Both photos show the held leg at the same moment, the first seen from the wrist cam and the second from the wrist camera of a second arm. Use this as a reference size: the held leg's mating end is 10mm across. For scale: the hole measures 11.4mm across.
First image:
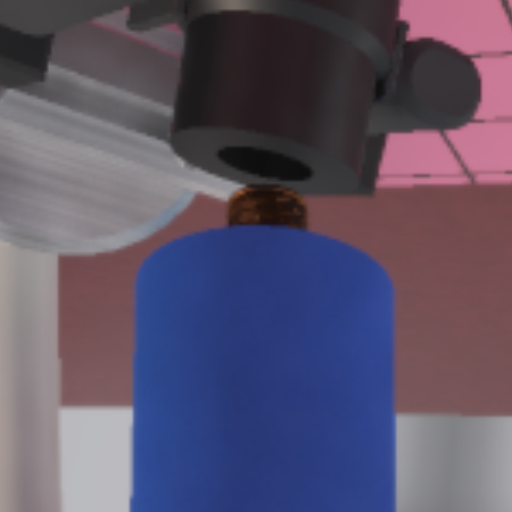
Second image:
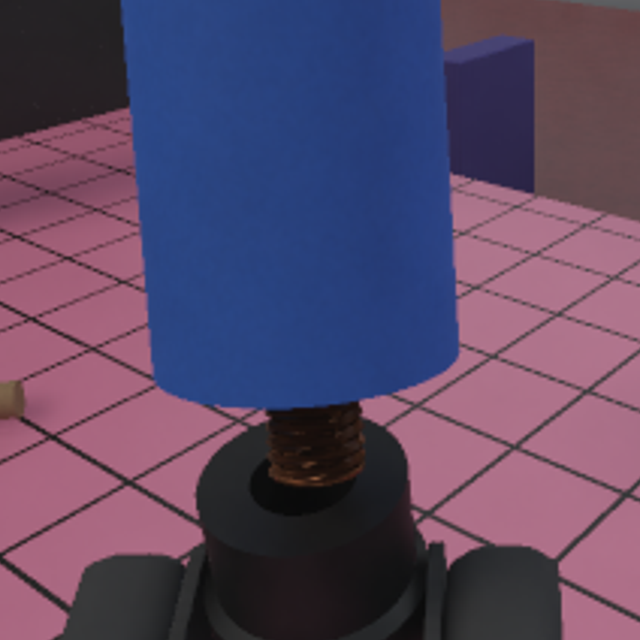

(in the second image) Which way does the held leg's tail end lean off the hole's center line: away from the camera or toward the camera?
away
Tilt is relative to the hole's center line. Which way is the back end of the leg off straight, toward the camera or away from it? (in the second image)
Away from the camera, by 19.0°.
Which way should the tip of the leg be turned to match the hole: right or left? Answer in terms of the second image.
Right
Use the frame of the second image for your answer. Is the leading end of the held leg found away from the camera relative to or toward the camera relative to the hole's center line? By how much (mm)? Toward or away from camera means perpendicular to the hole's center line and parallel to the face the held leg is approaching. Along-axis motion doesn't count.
toward, 3.4 mm
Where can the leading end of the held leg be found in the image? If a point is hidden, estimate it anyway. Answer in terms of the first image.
(268, 204)
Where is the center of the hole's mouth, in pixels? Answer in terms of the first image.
(265, 164)
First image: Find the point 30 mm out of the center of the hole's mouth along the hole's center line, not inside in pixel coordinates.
(226, 414)
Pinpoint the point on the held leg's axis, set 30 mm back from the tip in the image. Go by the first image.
(266, 435)
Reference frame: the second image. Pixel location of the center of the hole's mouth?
(303, 477)
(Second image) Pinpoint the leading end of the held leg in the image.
(318, 469)
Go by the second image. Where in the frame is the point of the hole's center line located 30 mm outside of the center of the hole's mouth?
(264, 235)
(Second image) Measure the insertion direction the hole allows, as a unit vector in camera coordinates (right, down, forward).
[0.01, 0.85, 0.53]
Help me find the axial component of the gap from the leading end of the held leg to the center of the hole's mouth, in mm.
3.7 mm
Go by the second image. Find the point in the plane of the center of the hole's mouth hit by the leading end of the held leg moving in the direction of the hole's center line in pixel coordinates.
(322, 496)
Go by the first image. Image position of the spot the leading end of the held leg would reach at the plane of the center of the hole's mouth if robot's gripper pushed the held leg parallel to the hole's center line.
(272, 174)
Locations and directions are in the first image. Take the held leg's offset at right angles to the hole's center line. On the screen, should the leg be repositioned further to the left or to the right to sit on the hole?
It should be repositioned further to the left.
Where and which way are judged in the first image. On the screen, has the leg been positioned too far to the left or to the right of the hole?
It has been positioned too far to the right.
